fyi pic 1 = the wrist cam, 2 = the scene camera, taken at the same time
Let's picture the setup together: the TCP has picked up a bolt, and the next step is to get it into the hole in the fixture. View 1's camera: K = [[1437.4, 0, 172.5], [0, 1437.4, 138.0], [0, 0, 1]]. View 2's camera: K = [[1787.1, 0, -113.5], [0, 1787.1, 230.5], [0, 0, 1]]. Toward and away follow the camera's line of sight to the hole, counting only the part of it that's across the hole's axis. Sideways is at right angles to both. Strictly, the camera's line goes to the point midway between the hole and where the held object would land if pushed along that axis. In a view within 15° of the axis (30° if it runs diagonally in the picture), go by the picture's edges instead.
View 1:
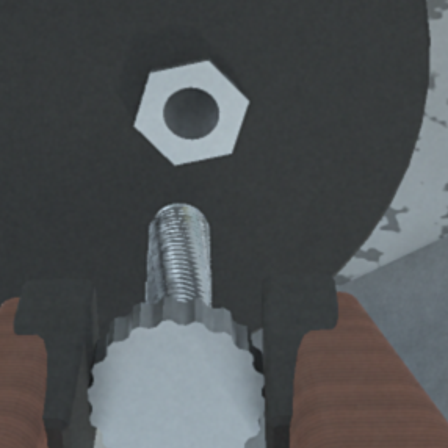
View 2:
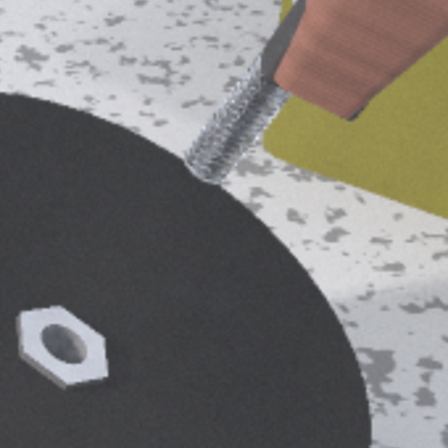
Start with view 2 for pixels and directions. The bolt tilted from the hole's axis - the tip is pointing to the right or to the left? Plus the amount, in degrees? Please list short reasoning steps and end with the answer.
Tip at (203, 167)
10 mm back along its center line: (247, 110)
If it were straight, that would be at (245, 108)
The difference has a component of 2.9 px to the right
At about 8.49 px/mm, that's 2.9 / 8.49 = 0.3 mm
Its tail end leans asin(0.3 / 10) = 2° that way, so its tip points to the left
Final answer: Left, 2°
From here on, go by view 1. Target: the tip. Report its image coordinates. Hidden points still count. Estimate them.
(179, 228)
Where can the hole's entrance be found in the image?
(191, 113)
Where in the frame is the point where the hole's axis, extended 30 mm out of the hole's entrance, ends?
(183, 222)
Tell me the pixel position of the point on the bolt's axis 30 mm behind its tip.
(176, 386)
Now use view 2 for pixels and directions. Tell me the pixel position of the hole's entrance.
(64, 344)
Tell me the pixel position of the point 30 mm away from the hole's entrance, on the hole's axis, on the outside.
(173, 189)
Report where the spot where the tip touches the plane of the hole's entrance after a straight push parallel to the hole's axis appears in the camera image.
(75, 348)
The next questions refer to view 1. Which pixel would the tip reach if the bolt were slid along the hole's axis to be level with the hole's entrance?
(189, 101)
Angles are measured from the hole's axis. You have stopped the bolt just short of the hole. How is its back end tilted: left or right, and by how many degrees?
Right, 2°
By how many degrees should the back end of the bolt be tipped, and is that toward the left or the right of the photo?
2°, toward the left.
